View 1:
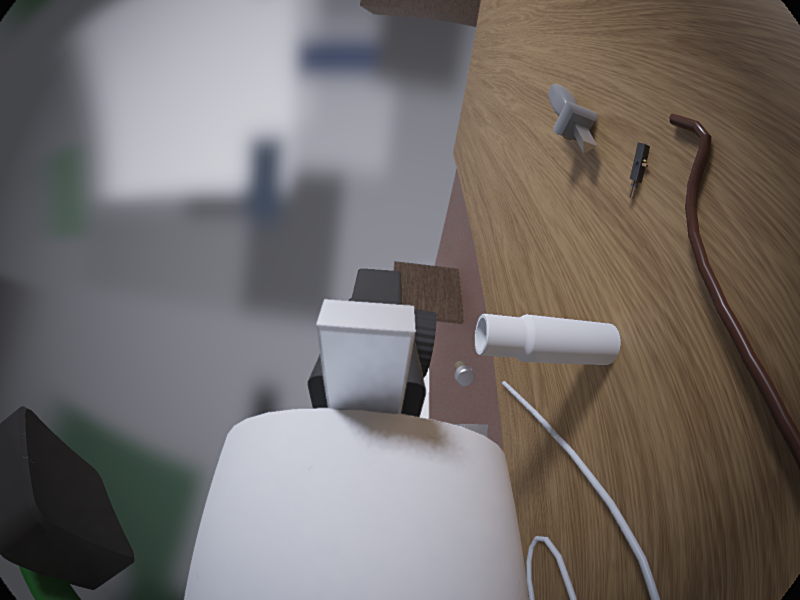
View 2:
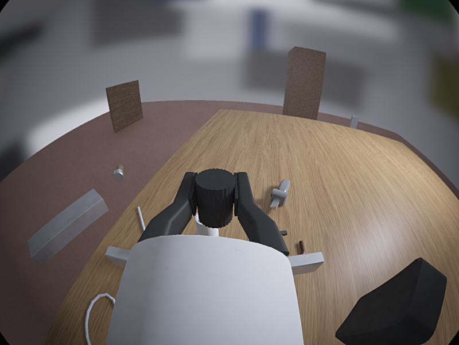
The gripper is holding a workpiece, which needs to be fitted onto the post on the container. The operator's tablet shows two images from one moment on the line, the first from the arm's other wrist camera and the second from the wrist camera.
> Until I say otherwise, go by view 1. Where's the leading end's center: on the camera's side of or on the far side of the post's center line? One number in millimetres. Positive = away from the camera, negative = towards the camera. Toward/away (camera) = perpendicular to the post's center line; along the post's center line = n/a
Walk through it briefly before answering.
View 1: leading end at (429, 345), post at (480, 334)
View 2: leading end at (215, 215), post at (205, 217)
Let g be the gap along the axis, d the offset away from view 1's camera, and s the offset downward in view 1
s ≈ 6.2 mm
In view 1 it looks 18.0 mm out along the axis: 0.95 g + 0.31 d - 0.01 s = 18.0
In view 2 it looks 7.2 mm across the axis (right is positive): -0.53 d - 0.85 s = 7.2
Solving: g = 26.7 mm, d = -23.5 mm
So: -23.5

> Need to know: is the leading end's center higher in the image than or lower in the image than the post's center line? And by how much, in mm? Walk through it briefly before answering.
Leading end at (429, 345), post at (480, 334)
Gap along the axis ≈ 26.5 mm
Pushed straight on, it lands at (497, 351)
Its miss has a component of 15.0 px down in the image
Scale that way ≈ 2.4 px/mm
Offset = 15.0 / 2.4 = 6.2 mm
So: 6.2 mm lower

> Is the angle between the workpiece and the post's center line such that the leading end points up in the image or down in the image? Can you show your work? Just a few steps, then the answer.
Leading end at (429, 345)
10 mm back along its center line: (402, 340)
If it were straight, that would be at (402, 342)
The difference has a component of 1.8 px up in the image
At about 2.77 px/mm, that's 1.8 / 2.77 = 0.6 mm
Its back end leans asin(0.6 / 10) = 3° that way, so its leading end points down in the image
So: Down
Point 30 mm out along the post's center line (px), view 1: (415, 327)
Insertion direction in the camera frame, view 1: [0.99, 0.11, 0.03]
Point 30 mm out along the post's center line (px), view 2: (202, 191)
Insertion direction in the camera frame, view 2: [-0.02, 0.83, 0.56]
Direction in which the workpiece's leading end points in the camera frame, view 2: [-0.04, 0.86, 0.50]
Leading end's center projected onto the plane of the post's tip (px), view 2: (216, 237)

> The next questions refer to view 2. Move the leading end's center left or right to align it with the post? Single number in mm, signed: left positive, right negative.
8.1
